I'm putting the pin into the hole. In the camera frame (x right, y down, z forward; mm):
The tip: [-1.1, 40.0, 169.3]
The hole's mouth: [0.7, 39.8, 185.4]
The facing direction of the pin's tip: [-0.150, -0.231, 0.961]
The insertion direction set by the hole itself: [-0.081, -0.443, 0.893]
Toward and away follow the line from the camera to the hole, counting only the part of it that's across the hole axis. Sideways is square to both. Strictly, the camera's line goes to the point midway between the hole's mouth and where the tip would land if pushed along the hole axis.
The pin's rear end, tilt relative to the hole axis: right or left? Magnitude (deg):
5° right
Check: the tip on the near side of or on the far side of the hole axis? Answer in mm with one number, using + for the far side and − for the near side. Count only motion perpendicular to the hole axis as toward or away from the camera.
-7.2
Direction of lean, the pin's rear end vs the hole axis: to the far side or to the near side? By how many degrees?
12° to the near side
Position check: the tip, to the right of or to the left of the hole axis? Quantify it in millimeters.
2.3 mm left
